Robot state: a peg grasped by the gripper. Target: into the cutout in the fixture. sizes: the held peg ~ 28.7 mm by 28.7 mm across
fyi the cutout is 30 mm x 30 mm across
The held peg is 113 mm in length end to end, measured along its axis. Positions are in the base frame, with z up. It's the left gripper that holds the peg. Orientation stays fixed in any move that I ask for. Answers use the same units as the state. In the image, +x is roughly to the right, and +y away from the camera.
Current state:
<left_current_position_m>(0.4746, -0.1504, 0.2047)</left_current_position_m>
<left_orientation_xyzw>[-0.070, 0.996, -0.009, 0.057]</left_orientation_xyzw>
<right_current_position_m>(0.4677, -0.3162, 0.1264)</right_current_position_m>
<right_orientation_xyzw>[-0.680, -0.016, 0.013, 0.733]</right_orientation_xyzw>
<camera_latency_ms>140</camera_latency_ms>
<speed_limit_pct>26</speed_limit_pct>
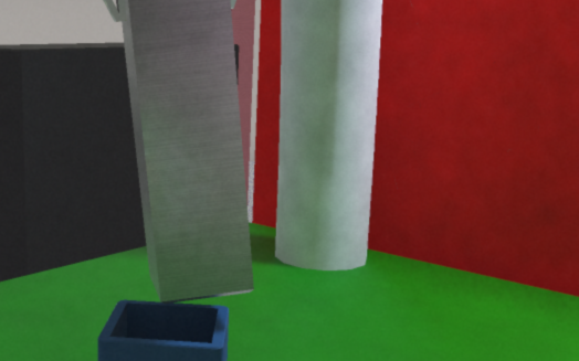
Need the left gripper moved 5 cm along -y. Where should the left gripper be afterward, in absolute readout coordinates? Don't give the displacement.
(0.4746, -0.2004, 0.2047)
